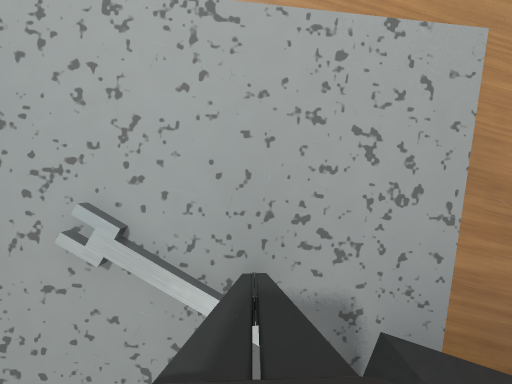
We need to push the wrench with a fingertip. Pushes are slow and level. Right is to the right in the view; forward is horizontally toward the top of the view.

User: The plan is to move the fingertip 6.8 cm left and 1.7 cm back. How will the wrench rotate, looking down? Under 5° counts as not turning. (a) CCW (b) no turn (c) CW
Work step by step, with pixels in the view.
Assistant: The push goes from (254, 284) to (152, 309).
In the view, it goes mostly left.
The center of mass is at (168, 278).
The push's line passes below the center of mass.
Pushing left, below the center of mass, turns it clockwise.
Answer: c

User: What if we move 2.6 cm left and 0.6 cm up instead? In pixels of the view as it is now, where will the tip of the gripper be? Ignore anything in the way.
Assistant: (213, 289)
